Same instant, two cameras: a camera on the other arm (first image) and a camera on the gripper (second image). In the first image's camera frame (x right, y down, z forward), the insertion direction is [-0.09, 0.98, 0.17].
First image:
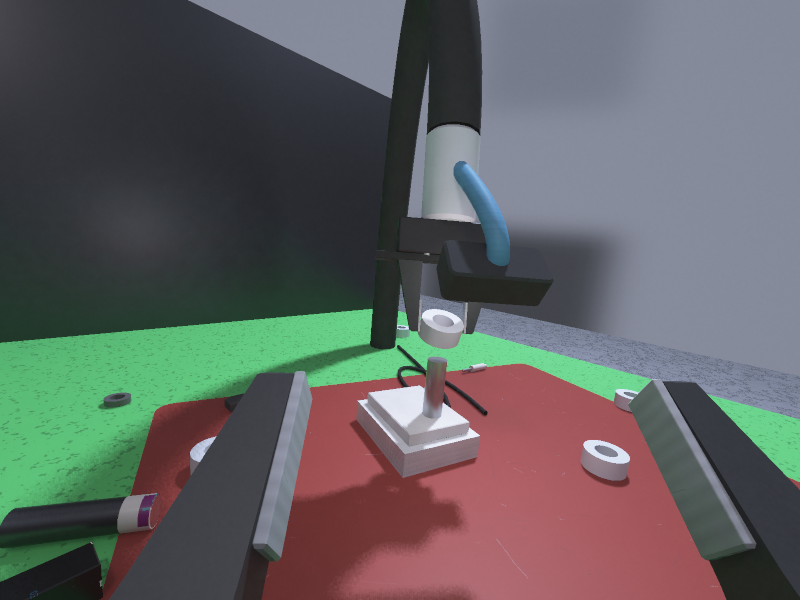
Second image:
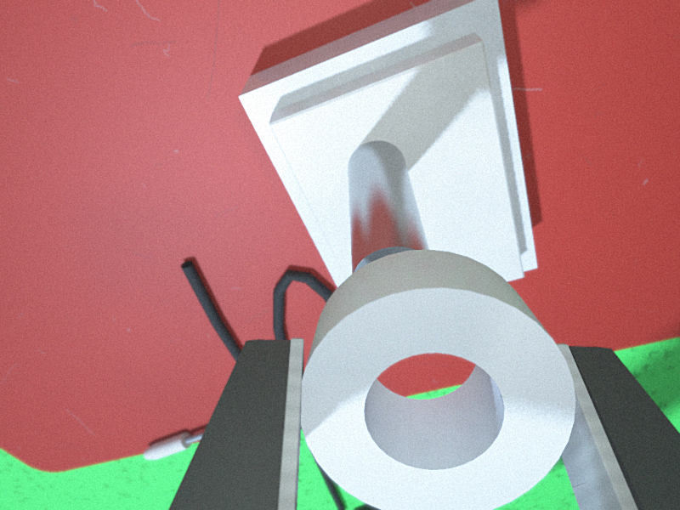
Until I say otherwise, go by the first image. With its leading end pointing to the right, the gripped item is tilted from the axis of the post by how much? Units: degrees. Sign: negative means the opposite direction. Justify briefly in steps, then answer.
Leading end at (438, 336)
10 mm back along its center line: (441, 326)
If it were straight, that would be at (439, 324)
The difference has a component of 2.1 px to the right
At about 1.24 px/mm, that's 2.1 / 1.24 = 1.7 mm
Its back end leans asin(1.7 / 10) = 10° that way, so its leading end points to the left
So: -10

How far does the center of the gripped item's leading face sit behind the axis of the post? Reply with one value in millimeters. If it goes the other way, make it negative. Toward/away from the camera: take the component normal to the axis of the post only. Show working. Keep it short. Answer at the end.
The first image: leading end at (438, 336), post at (437, 359)
The second image: leading end at (421, 352), post at (393, 279)
Let g be the gap along the axis, d the offset away from the first image's camera, and s the offset to the right in the first image
s ≈ -1.4 mm
In the first image it looks 18.9 mm out along the axis: 0.95 g + 0.3 d = 18.9
In the second image it looks 12.1 mm out along the axis: 0.66 g + 0.68 d - 0.32 s = 12.1
Solving: g = 20.9 mm, d = -3.1 mm
So: -3.1

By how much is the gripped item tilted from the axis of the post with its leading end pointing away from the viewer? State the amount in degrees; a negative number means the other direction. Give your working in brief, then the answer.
If it were straight, the gripped item would be seen about 76° from end-on
It's seen about 58° from end-on
Its back end leans 76 - 58 = 18° toward the viewer, so its leading end points away from the viewer
So: 18

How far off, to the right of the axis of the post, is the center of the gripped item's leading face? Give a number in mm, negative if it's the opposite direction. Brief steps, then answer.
Leading end at (438, 336), post at (437, 359)
Gap along the axis ≈ 20.9 mm
Pushed straight on, it lands at (435, 360)
Its miss has a component of 1.7 px to the left
Scale that way ≈ 1.2 px/mm
Offset = 1.7 / 1.2 = 1.4 mm
So: -1.4
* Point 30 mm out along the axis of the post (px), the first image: (441, 324)
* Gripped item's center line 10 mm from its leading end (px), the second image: (428, 389)
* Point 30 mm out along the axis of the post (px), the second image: (414, 413)
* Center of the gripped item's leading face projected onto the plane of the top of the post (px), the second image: (405, 269)
